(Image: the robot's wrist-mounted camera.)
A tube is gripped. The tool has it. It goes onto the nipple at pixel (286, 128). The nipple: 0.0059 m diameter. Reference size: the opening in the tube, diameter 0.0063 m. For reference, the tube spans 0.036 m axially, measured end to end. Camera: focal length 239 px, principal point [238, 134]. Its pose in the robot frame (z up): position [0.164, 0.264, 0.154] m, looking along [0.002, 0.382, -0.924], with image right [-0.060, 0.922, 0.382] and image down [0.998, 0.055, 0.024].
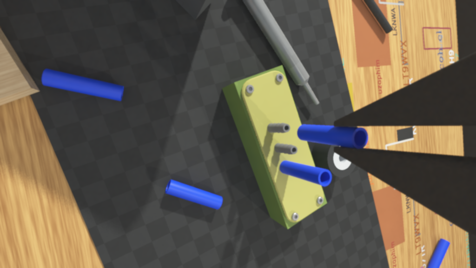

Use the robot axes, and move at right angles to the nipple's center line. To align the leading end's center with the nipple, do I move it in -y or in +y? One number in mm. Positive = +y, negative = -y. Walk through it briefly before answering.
Move down in the image ≈ -2.3 mm, along [1.00, 0.05, 0.00]
Move away from the camera ≈ -4.4 mm, along [-0.05, 1.00, 0.00]
y: -2.3 × 0.05 + -4.4 × 1.0 = -4.5 mm
=> -4.5
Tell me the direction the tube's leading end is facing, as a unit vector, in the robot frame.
[-0.04, 0.01, -1.00]
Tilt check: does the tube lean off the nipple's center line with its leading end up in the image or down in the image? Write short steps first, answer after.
Leading end at [303, 132]
30 mm back along its center line: [348, 137]
If it were straight, that would be at [349, 133]
The difference has a component of 3.2 px down in the image
At about 2.43 px/mm, that's 3.2 / 2.43 = 1.3 mm
Its rear end leans asin(1.3 / 30) = 2° that way, so its leading end points up in the image
=> Up
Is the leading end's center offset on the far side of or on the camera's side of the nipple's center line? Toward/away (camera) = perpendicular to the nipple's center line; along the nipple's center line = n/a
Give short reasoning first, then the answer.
Leading end at [303, 132], nipple at [286, 128]
Gap along the axis ≈ 9.0 mm
Pushed straight on, it lands at [293, 132]
Its miss has a component of 6.7 px away from the camera
Scale that way ≈ 1.51 px/mm
Offset = 6.7 / 1.51 = 4.4 mm
=> Far side
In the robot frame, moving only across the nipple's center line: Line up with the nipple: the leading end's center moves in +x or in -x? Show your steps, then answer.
Move down in the image ≈ -2.3 mm, along [1.00, 0.05, 0.00]
Move away from the camera ≈ -4.4 mm, along [-0.05, 1.00, 0.00]
x: -2.3 × 1.0 + -4.4 × -0.05 = -2.1 mm
=> -x
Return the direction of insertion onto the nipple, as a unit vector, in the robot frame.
[0.00, 0.00, -1.00]
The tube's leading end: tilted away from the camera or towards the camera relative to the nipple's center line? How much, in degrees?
Away, 1°
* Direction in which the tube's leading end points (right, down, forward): [-0.37, -0.07, 0.93]
